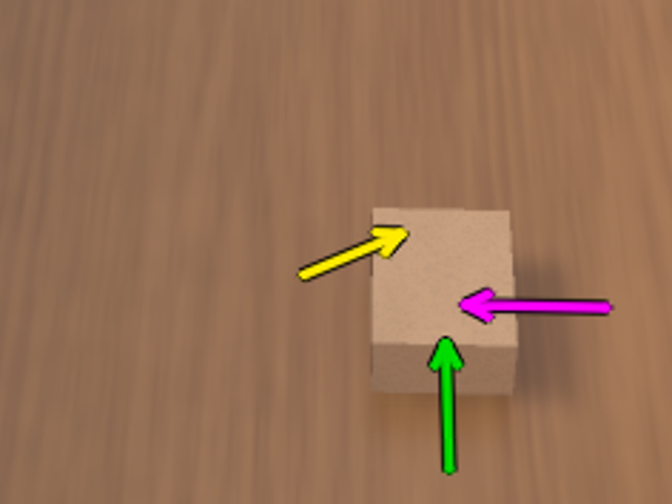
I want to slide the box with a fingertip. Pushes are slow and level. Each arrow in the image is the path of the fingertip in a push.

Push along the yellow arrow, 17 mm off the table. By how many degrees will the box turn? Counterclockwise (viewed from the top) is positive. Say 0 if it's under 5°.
-28
